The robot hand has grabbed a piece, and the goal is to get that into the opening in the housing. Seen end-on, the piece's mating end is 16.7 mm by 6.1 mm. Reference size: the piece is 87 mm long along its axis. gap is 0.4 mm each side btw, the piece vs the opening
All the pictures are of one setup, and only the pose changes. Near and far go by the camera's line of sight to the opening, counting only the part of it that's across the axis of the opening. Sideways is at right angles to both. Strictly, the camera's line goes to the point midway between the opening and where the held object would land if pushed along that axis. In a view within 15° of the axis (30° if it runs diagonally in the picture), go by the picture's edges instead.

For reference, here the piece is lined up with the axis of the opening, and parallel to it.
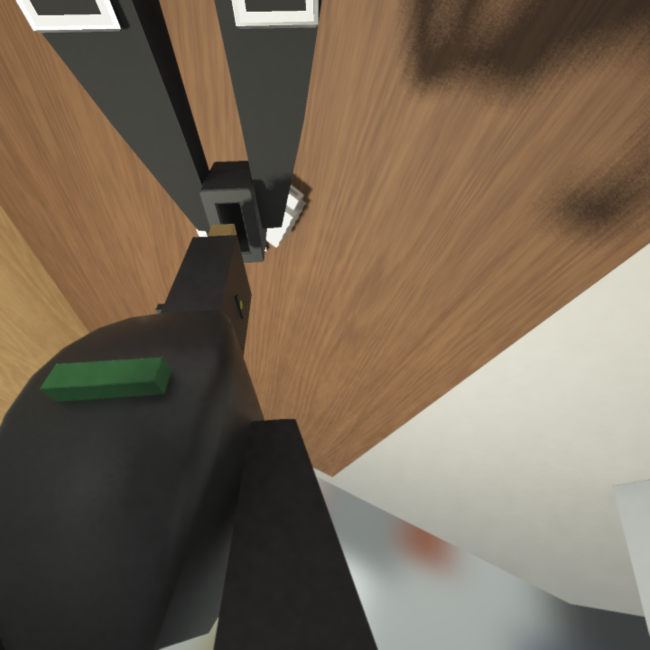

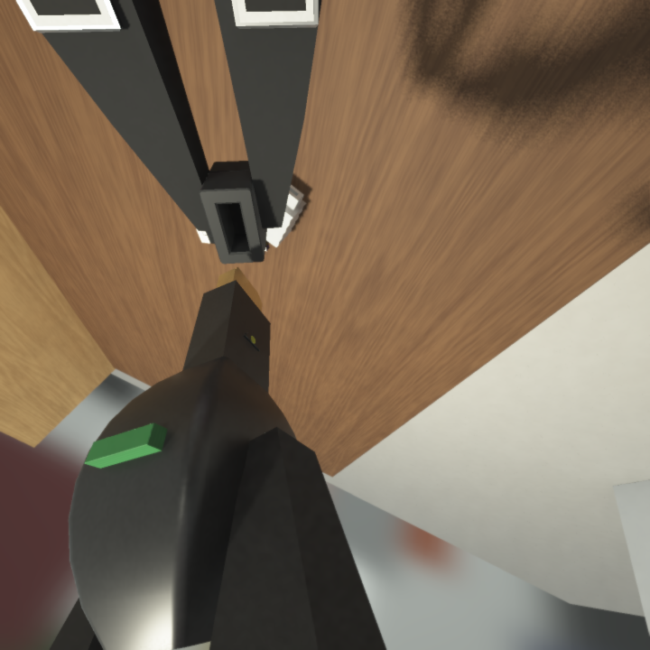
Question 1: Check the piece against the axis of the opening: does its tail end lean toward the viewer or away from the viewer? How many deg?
Toward, 1°
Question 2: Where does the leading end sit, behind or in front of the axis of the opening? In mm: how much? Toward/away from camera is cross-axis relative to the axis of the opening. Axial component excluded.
Behind, 14 mm
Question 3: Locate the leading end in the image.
[242, 282]

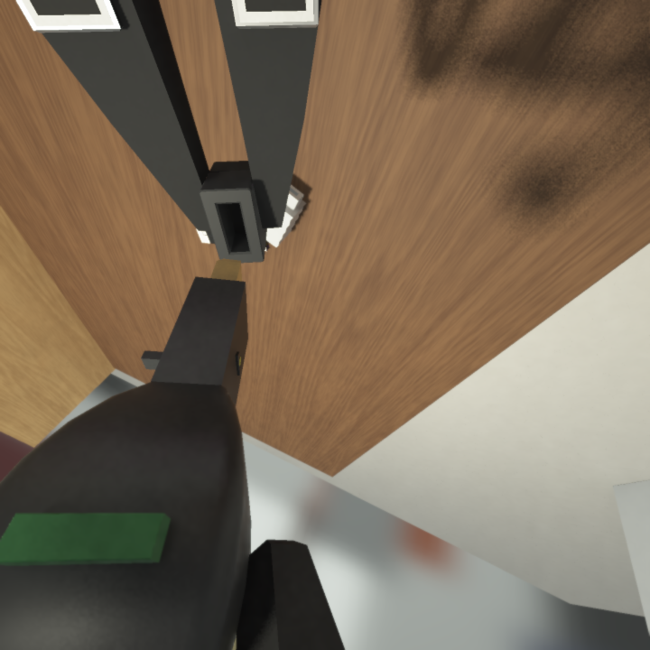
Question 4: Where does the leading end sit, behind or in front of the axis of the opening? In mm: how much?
Behind, 2 mm
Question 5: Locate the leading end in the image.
[233, 278]

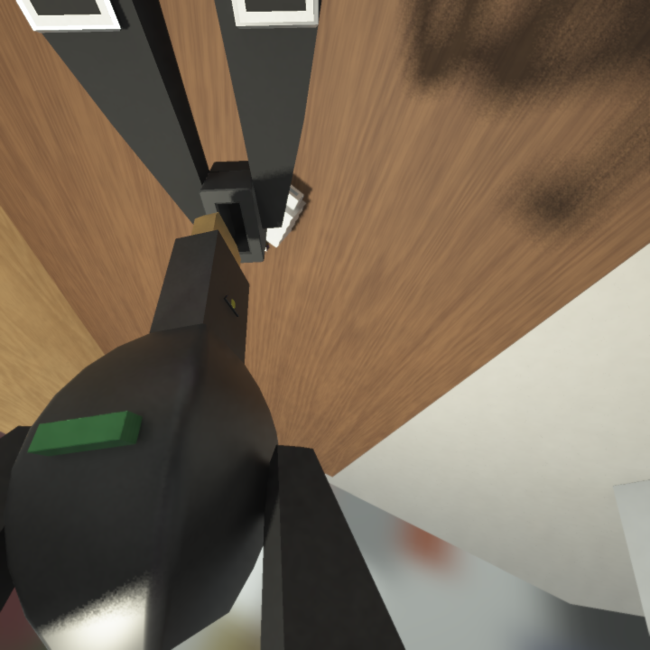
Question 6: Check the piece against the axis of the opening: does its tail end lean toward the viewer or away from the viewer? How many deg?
Away, 8°
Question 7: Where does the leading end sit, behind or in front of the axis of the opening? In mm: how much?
In front, 3 mm
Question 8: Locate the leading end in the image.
[221, 231]
